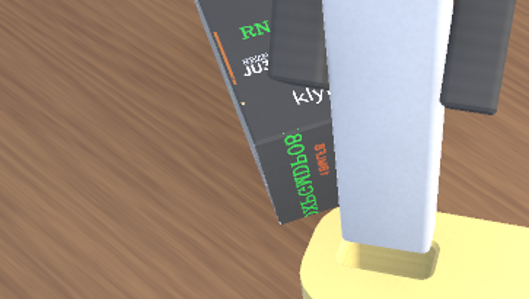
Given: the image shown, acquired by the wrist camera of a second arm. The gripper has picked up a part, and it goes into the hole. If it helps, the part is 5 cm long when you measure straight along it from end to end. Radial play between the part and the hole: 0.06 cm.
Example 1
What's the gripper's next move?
It's lined up and straight, so slide it straight in.
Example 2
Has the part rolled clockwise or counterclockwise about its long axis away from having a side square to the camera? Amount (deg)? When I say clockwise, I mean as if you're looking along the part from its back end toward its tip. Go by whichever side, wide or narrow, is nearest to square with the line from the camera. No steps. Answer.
12° clockwise
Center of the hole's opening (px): (388, 252)
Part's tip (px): (388, 231)
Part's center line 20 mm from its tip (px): (388, 147)
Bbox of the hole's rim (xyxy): [337, 227, 437, 278]
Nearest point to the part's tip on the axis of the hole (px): (389, 230)
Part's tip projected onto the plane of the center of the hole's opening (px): (388, 252)
